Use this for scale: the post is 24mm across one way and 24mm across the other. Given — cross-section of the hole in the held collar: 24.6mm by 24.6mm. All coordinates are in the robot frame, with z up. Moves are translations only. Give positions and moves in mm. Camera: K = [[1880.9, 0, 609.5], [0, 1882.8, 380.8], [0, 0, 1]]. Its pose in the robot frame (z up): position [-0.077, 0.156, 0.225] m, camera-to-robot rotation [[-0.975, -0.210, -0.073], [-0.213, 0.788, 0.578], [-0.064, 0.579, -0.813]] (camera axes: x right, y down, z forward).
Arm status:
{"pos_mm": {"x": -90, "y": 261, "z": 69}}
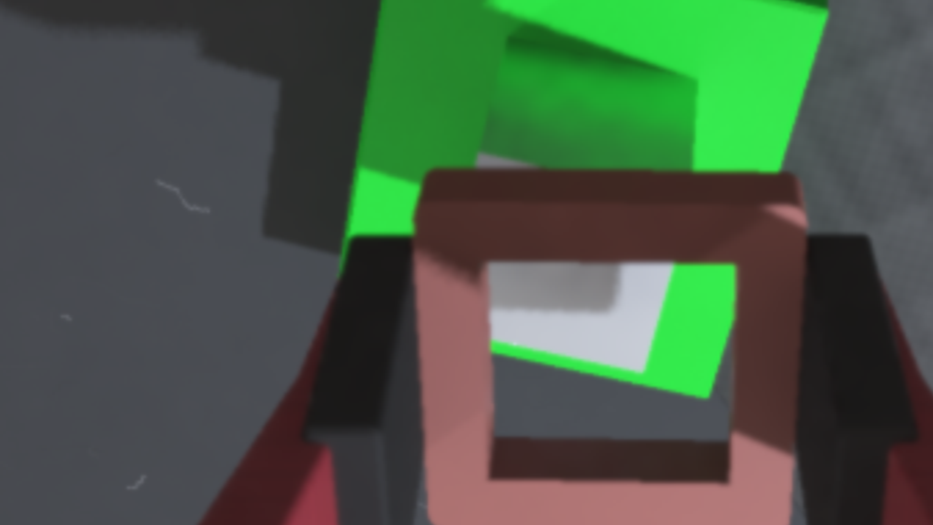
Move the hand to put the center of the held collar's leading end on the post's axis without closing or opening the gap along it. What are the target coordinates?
{"x": -85, "y": 268, "z": 69}
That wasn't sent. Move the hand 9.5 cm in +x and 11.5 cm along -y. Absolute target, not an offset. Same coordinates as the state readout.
{"x": 5, "y": 146, "z": 69}
